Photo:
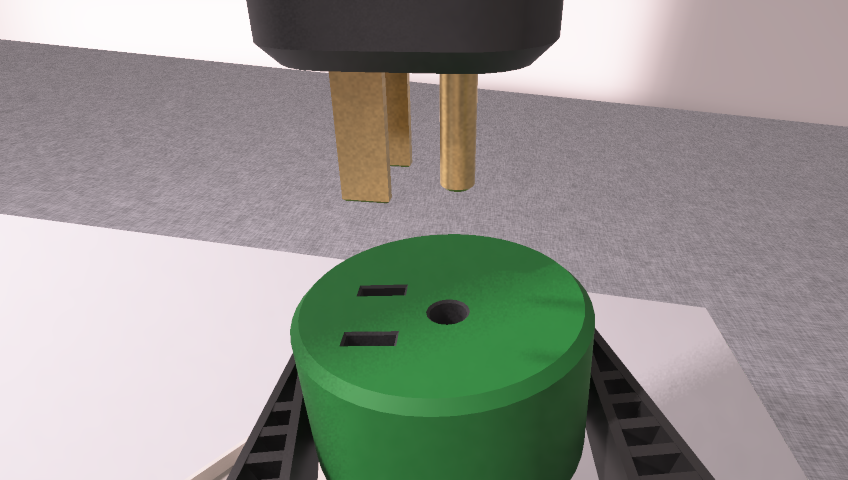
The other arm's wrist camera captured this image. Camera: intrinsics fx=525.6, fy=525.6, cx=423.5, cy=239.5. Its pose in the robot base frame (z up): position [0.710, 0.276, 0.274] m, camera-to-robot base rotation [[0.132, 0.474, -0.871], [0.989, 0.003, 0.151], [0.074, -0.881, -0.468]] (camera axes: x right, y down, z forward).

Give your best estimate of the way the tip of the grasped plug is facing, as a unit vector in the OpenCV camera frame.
[0.02, 0.87, 0.49]
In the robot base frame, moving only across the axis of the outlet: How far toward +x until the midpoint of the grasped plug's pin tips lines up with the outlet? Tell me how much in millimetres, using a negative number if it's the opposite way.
+2.0
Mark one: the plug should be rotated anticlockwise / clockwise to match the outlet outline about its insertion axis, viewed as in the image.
anticlockwise
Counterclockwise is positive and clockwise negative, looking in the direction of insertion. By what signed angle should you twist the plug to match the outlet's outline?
+7°
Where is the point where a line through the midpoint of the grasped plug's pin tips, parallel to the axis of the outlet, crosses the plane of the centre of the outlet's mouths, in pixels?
(425, 302)
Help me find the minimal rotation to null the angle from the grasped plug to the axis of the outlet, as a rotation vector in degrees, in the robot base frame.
[3, -3, 0]
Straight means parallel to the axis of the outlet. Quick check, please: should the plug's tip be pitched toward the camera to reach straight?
Yes
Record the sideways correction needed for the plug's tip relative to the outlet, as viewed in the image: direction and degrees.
Right, 3°
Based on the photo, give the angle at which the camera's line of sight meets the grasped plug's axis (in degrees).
67°
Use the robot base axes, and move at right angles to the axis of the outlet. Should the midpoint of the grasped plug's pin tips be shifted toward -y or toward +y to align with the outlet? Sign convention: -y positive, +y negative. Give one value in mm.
+2.8
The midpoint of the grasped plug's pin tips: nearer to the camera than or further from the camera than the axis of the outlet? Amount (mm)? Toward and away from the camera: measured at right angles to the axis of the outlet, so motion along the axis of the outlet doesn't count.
Further, 2.2 mm
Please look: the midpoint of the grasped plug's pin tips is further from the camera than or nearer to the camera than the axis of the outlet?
Further
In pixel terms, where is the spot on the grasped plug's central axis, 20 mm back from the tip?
(410, 31)
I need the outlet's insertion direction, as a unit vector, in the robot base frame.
[0.03, 0.14, -0.99]
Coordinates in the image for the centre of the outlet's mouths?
(409, 312)
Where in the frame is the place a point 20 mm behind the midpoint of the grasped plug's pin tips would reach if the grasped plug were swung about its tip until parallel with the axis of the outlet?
(402, 30)
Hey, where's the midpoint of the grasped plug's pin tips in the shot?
(415, 183)
